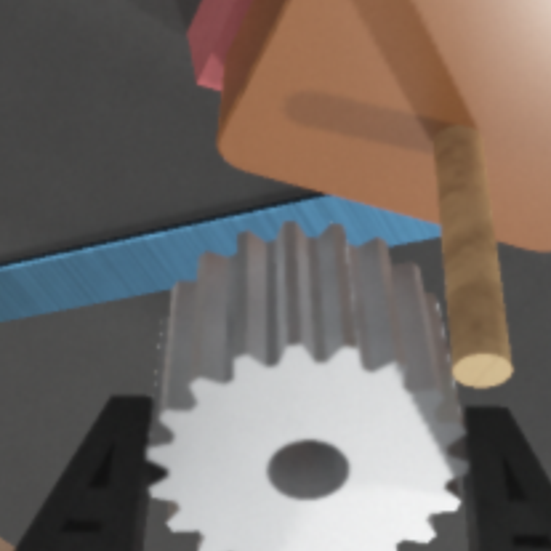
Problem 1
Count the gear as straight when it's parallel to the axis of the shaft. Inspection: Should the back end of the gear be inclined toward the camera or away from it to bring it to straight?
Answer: The back end should be inclined 14.7° away from the camera.

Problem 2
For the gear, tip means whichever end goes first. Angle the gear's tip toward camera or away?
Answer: toward

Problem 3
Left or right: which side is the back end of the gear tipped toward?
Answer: Right

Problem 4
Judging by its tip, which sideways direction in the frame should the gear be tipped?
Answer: Right

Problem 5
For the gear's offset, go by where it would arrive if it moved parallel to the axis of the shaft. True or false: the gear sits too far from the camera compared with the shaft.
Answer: False

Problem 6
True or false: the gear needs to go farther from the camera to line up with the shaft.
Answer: True

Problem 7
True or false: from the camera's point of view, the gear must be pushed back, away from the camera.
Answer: True

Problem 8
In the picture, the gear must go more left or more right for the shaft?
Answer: More right

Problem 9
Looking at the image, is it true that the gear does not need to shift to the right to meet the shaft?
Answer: No
